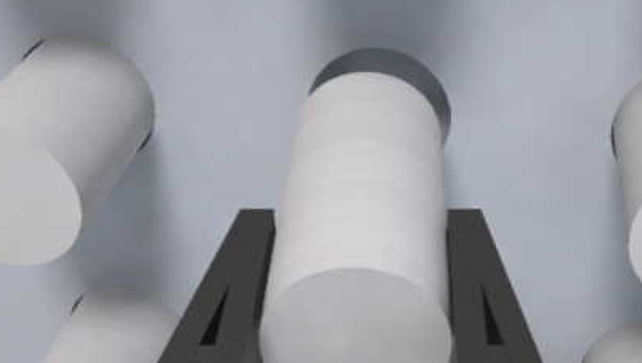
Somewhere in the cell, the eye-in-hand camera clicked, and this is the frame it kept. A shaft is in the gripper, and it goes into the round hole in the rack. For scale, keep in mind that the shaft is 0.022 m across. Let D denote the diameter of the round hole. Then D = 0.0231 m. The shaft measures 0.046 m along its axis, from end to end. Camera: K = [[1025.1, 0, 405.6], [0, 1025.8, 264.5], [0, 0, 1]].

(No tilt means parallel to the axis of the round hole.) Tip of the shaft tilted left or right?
Left
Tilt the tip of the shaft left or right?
Right
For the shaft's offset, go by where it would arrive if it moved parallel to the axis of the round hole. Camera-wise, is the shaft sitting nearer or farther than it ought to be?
nearer
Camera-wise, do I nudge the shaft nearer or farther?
farther
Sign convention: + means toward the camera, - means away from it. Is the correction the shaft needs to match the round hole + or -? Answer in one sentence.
The correction is -.
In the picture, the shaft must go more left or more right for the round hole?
More right
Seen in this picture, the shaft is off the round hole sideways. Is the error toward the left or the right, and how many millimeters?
Toward the left, 1 mm
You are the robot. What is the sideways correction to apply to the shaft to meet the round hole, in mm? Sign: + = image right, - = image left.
+1 mm
